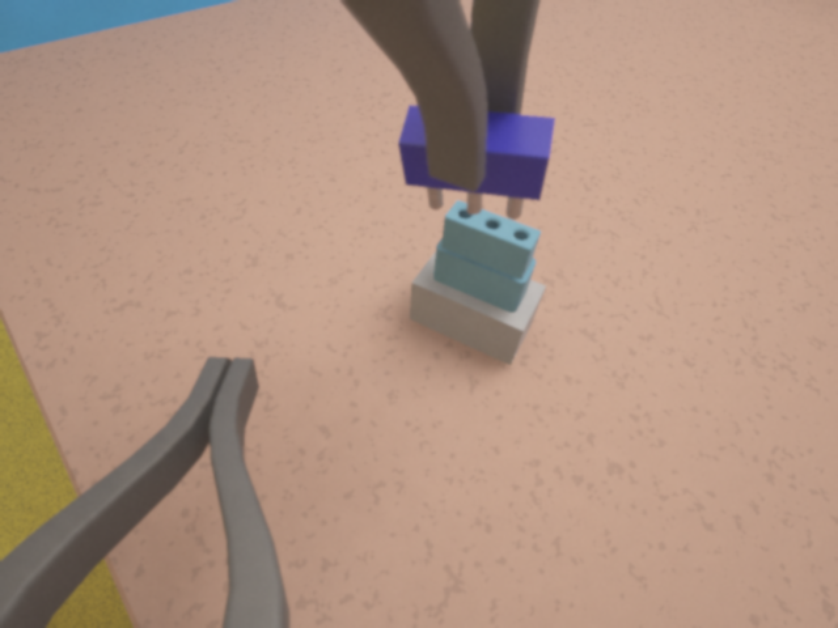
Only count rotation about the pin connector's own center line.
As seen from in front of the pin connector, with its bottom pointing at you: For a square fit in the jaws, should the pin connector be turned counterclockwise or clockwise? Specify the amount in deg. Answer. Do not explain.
Counterclockwise, 16°
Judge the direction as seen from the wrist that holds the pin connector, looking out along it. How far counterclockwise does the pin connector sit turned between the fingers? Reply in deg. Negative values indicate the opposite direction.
16
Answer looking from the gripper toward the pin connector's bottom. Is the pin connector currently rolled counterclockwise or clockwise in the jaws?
Counterclockwise
